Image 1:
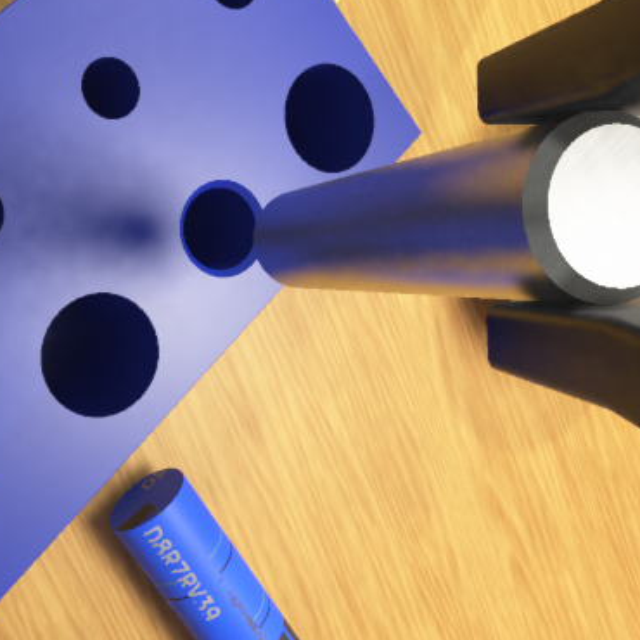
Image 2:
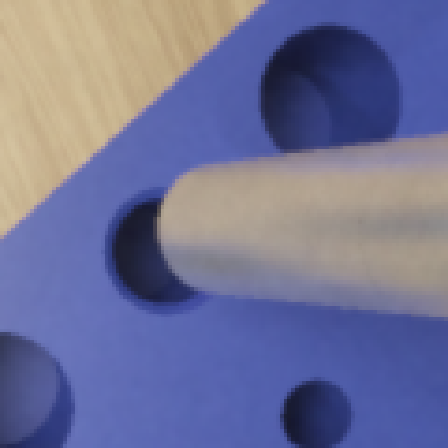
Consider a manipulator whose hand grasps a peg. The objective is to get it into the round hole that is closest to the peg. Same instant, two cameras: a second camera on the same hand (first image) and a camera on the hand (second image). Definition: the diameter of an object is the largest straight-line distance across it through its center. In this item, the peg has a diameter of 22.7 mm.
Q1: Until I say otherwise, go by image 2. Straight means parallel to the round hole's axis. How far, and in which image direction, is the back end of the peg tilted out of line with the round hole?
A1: 14° to the right
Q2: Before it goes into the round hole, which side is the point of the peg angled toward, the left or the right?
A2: It's angled toward the left.
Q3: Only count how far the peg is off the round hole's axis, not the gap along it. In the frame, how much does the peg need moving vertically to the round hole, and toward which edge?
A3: 3.6 mm, toward the bottom edge
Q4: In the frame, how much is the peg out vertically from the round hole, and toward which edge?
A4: 3.6 mm, toward the top edge
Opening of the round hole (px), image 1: [223, 228]
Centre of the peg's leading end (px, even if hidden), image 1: [297, 239]
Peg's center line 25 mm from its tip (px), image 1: [336, 235]
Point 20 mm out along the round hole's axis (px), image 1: [261, 226]
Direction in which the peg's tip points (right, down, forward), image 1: [-0.26, 0.00, 0.97]
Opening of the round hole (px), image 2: [167, 250]
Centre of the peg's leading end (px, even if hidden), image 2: [213, 228]
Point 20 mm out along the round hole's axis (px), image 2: [183, 250]
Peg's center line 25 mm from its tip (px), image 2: [281, 227]
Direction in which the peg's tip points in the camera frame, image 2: [-0.43, -0.05, 0.90]
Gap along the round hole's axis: 39.8 mm
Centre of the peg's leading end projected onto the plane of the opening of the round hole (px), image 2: [176, 233]
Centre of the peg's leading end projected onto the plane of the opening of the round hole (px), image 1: [217, 241]
